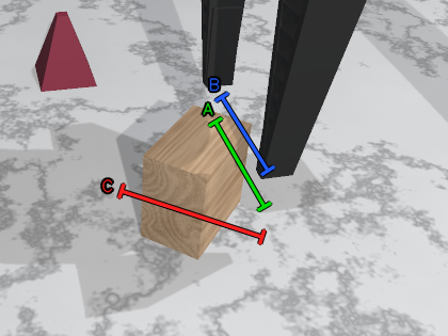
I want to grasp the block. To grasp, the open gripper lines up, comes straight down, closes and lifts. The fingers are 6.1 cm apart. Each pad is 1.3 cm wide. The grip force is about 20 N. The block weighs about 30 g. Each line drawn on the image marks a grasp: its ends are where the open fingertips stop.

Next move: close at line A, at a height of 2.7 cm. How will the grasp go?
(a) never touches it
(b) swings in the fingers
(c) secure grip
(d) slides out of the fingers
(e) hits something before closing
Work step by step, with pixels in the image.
Open fingertips: (215, 122) and (264, 206)
Way in: clear.
The fingers overlap it by 1.6 cm from their tips.
They meet a corner or a slope.
That's too steep for friction to hold.
Answer: d
